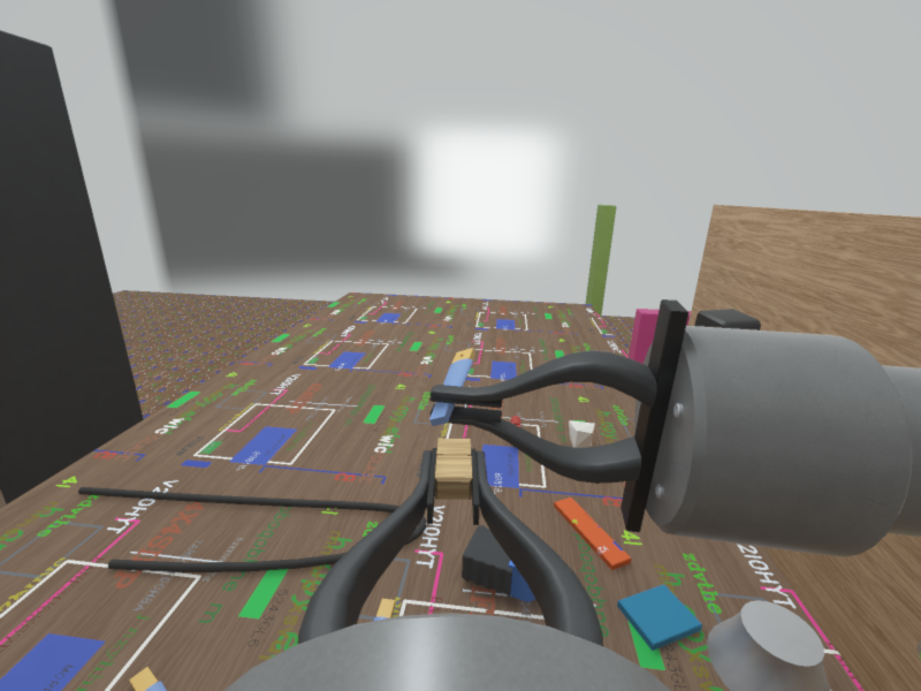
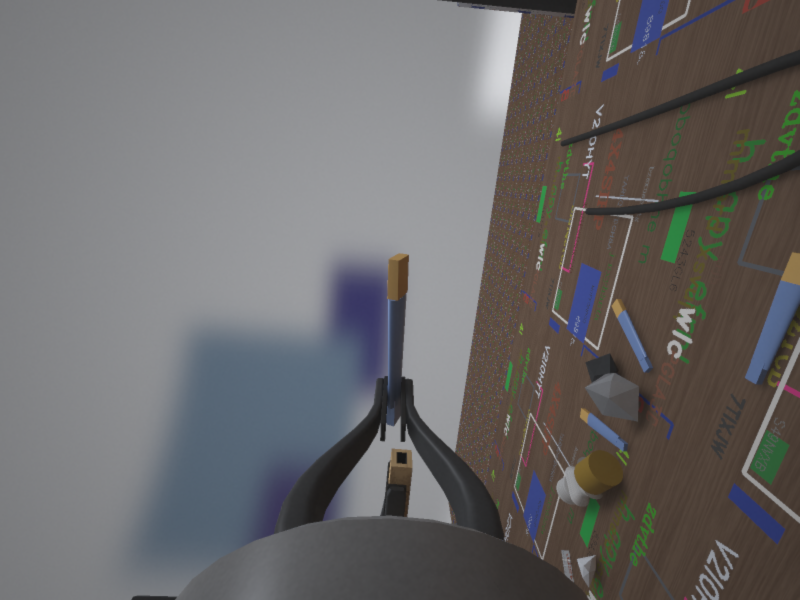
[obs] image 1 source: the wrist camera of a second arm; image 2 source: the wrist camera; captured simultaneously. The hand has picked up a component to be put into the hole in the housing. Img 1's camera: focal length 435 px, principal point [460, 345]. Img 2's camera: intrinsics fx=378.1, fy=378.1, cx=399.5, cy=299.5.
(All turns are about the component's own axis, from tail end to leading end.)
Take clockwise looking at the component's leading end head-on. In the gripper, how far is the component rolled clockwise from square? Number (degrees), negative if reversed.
-22
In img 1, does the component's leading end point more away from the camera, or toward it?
Toward
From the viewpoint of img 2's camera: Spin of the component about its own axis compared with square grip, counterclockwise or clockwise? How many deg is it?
Clockwise, 22°
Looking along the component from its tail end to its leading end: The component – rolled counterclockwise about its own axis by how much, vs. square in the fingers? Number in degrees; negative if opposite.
-22
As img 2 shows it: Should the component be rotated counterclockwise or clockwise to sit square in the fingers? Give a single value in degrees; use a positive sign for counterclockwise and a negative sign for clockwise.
22
